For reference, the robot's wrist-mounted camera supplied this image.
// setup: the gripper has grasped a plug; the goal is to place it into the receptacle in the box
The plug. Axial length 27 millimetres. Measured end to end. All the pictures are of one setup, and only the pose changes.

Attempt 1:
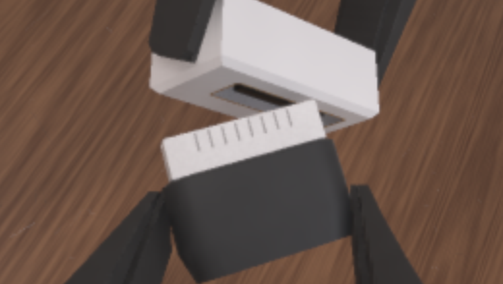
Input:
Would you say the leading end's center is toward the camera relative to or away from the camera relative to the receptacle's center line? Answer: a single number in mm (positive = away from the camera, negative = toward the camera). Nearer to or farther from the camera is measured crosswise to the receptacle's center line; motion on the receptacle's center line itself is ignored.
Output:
-9.1

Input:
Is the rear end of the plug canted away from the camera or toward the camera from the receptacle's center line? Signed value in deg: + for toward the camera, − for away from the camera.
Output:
-12

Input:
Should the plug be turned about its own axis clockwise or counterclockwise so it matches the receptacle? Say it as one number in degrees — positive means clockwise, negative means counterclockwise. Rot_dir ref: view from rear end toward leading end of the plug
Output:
+35

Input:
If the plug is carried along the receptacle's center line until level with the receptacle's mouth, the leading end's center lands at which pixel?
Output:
x=238, y=92

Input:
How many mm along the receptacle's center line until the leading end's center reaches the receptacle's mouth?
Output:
6.3 mm

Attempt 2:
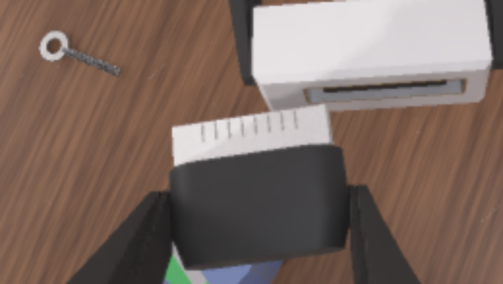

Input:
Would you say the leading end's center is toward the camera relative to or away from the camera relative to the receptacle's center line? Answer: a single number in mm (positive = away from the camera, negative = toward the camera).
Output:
+2.0

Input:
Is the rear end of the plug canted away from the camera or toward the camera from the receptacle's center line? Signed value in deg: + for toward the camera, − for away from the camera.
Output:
-3

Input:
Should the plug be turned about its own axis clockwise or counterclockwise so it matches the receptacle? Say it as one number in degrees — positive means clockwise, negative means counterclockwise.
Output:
+2

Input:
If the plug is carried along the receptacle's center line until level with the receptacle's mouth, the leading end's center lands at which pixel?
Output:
x=251, y=98

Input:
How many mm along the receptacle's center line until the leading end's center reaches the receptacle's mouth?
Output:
4.4 mm

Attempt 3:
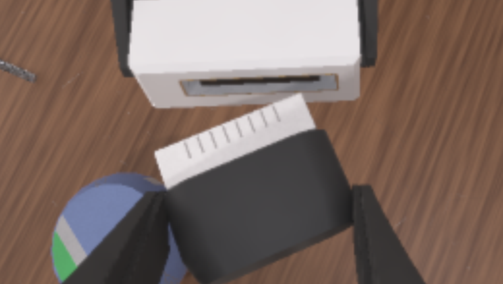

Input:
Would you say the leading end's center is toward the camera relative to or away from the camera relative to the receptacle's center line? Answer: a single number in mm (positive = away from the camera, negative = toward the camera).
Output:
+0.5

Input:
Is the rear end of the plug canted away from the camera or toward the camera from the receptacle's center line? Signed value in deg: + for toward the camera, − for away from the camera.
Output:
-2

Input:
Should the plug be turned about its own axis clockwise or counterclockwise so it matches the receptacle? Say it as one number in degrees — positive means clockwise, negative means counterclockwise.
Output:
-2

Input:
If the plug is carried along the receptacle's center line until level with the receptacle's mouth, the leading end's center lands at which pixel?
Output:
x=231, y=86

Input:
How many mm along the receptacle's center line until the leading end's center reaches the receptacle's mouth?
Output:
8.7 mm

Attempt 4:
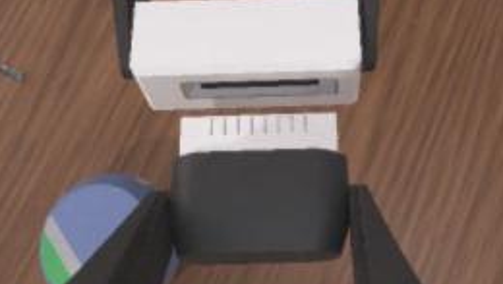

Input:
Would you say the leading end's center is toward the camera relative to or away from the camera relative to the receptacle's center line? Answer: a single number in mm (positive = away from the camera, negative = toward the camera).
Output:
0.0

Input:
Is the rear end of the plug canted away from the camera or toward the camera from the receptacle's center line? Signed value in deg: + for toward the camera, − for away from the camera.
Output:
0

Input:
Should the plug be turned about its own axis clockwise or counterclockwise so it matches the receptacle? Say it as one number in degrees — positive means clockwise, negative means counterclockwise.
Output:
0

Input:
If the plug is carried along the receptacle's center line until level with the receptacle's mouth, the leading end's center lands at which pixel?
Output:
x=260, y=88

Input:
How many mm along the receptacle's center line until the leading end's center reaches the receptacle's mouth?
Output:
7.0 mm

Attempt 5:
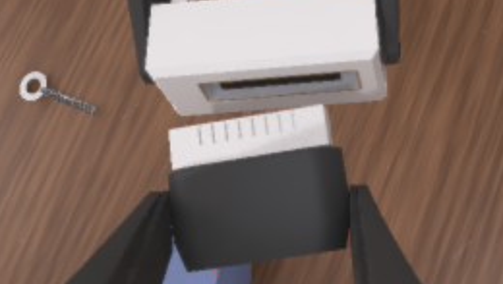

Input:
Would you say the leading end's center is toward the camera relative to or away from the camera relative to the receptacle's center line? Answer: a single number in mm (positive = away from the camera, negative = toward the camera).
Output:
+1.4

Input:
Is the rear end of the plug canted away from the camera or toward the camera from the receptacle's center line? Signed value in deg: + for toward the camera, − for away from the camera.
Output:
-15

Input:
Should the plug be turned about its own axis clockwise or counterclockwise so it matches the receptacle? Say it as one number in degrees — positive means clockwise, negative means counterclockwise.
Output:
0

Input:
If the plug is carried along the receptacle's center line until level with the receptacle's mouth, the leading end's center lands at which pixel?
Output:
x=249, y=89

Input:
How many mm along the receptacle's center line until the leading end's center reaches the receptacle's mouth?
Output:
6.5 mm

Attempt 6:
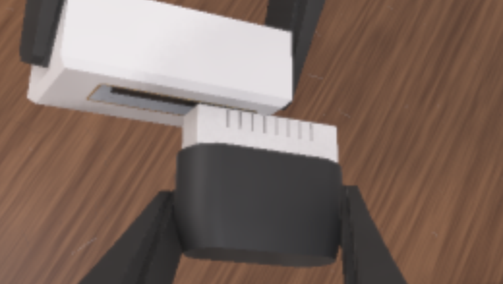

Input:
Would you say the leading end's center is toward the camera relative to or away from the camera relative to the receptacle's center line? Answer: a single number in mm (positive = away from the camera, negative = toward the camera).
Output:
+7.7

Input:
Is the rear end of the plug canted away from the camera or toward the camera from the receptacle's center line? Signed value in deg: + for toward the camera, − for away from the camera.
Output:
0

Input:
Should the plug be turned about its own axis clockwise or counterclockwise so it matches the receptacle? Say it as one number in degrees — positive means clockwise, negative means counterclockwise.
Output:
+1

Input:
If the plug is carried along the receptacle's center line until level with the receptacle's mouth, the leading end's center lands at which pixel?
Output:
x=261, y=120

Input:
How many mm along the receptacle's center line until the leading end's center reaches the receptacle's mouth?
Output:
0.2 mm

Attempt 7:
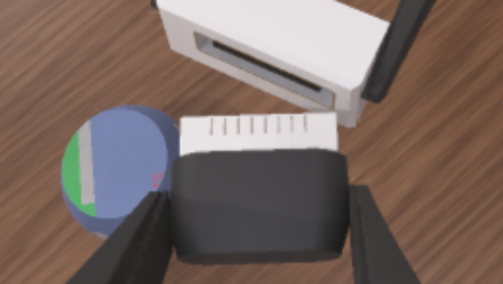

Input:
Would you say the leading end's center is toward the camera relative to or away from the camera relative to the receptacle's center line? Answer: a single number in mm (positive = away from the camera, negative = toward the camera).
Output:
+1.9

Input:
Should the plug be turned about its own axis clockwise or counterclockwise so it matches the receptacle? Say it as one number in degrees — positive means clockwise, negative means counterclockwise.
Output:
+1

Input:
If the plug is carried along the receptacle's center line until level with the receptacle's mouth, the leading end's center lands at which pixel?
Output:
x=280, y=83

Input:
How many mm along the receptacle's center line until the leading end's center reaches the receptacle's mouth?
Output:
9.3 mm

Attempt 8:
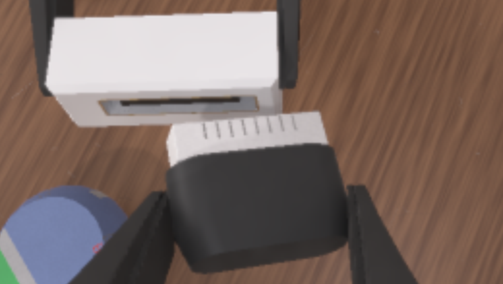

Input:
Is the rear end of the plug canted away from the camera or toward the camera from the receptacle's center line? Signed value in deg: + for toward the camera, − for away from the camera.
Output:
+6

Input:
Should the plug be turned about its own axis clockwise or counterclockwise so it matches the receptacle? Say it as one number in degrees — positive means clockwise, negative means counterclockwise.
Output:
-18

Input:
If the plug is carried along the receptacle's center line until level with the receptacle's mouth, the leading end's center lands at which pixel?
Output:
x=244, y=105

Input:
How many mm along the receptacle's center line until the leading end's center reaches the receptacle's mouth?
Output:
4.4 mm
